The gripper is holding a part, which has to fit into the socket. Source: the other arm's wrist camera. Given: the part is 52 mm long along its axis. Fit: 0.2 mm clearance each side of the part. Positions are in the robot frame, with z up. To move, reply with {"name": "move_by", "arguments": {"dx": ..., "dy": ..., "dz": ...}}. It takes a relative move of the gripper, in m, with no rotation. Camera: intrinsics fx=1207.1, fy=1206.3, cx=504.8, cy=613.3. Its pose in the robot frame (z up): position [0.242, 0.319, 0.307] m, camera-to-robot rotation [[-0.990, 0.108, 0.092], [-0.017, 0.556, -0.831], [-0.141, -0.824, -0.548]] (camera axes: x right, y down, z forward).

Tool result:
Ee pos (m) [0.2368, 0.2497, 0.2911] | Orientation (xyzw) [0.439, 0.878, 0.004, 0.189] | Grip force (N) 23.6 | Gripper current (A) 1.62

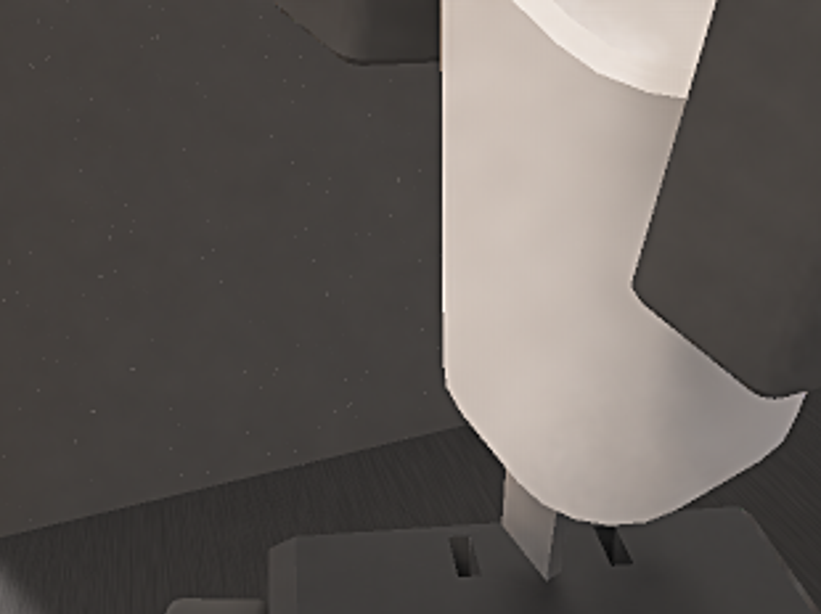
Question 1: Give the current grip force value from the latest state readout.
23.6 N
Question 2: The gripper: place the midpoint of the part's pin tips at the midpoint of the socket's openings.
{"name": "move_by", "arguments": {"dx": 0.0048, "dy": 0.0010, "dz": -0.0023}}
